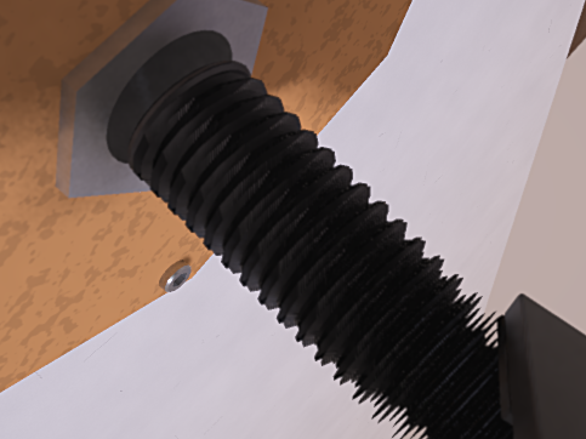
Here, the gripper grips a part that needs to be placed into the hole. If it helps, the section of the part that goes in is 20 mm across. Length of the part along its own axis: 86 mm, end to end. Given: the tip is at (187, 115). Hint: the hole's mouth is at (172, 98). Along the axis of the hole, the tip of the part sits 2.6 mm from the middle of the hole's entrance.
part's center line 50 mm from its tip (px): (470, 399)
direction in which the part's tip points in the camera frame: [-0.71, -0.68, 0.16]
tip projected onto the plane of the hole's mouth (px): (173, 104)

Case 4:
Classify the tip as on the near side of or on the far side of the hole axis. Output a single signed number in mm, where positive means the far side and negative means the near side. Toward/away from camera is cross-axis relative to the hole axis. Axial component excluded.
+1.0

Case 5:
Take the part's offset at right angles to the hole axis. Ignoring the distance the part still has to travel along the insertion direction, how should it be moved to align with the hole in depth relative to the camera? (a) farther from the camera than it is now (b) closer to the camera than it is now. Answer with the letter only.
b

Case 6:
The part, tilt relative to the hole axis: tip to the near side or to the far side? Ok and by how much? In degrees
near side, 3 degrees

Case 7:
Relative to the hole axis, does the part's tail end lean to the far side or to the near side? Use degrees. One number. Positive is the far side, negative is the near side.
+3

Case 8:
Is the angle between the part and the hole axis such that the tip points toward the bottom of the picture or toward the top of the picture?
up
